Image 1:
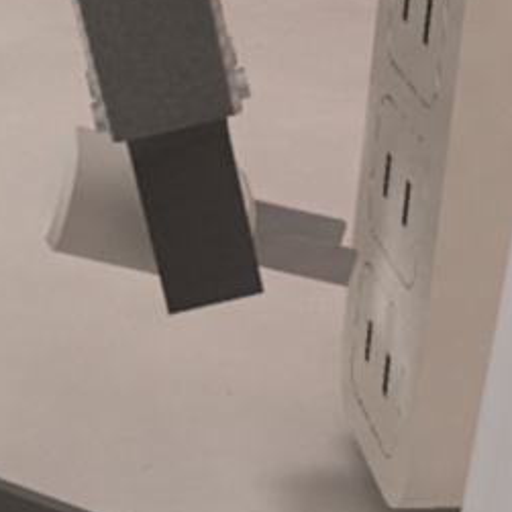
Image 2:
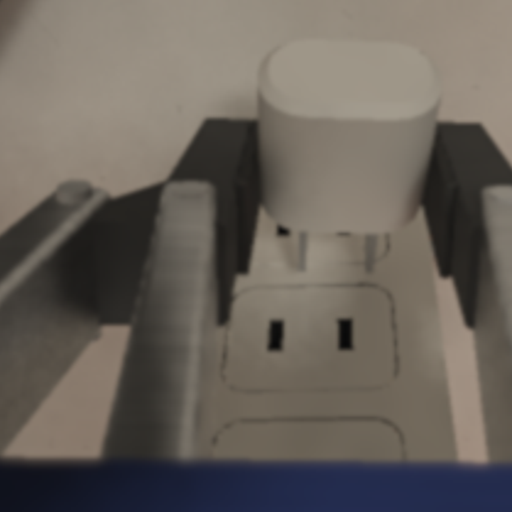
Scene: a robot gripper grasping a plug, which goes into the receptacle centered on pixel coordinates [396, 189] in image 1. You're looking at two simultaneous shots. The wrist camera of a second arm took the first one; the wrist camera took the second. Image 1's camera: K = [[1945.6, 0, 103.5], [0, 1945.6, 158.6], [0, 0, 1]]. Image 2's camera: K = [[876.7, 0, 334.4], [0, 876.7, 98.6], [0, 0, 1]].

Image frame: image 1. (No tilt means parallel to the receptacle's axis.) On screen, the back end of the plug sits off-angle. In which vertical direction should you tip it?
Down

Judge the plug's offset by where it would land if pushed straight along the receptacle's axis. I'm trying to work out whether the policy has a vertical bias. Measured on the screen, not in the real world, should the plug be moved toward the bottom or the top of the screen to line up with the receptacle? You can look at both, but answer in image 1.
Top

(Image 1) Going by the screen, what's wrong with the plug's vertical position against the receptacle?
It's low

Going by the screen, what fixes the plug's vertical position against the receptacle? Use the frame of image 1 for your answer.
Bring it higher

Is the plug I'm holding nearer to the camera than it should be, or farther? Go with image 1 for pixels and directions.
It's farther than it should be.

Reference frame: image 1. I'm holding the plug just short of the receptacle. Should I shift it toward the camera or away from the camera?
I should shift it toward the camera.

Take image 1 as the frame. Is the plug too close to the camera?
No.
